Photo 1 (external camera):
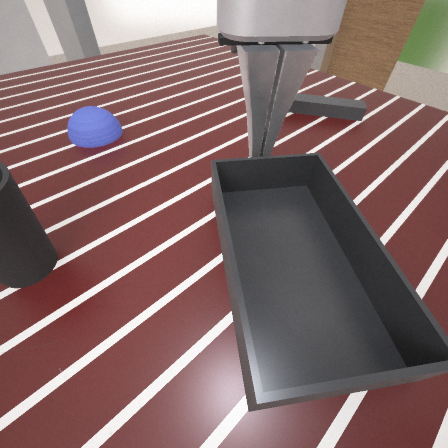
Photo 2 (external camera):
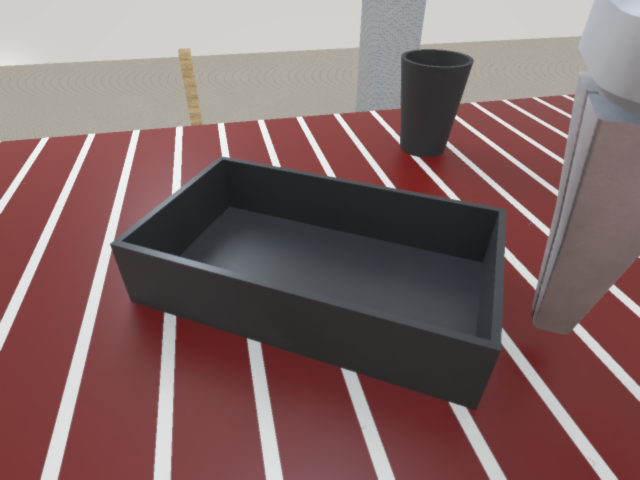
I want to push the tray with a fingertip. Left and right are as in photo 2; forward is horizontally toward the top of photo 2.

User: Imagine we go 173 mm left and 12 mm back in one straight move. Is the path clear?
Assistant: No.
